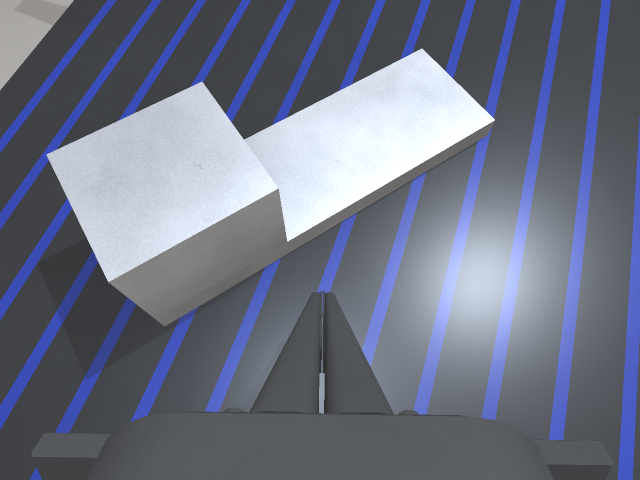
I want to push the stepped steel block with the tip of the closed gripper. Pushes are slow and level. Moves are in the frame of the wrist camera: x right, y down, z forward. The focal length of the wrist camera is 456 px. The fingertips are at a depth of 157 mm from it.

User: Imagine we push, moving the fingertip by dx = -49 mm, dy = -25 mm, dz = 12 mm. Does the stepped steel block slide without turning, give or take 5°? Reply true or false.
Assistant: false
